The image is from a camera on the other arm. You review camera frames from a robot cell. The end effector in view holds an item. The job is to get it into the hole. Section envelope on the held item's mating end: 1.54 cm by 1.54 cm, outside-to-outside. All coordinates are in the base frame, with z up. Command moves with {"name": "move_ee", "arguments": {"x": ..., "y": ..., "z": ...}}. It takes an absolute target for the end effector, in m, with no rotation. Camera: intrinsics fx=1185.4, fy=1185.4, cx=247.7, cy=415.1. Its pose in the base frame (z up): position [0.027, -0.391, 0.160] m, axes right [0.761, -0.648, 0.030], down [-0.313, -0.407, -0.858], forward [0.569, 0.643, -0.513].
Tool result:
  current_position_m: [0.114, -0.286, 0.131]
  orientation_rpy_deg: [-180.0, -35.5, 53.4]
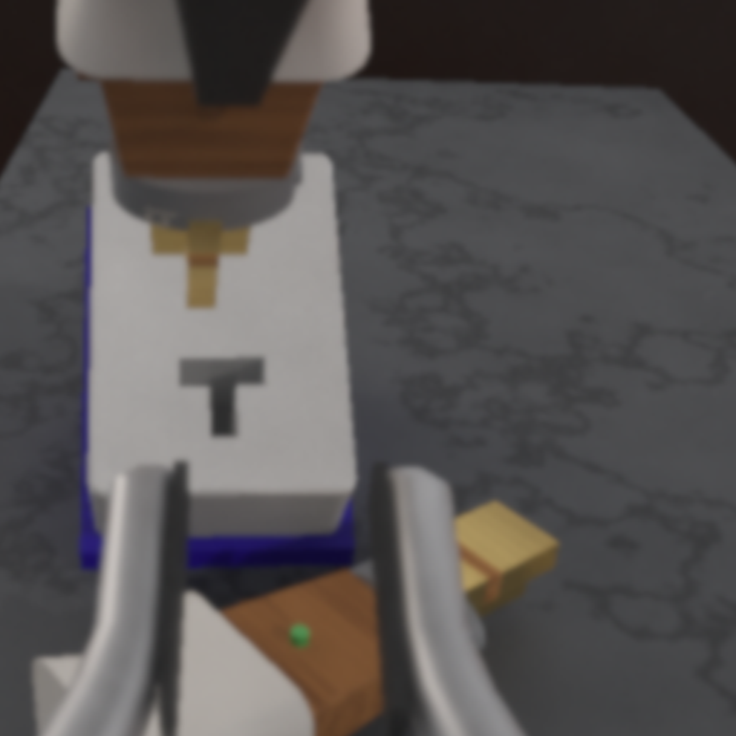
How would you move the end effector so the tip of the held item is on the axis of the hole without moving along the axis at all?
{"name": "move_ee", "arguments": {"x": 0.114, "y": -0.295, "z": 0.126}}
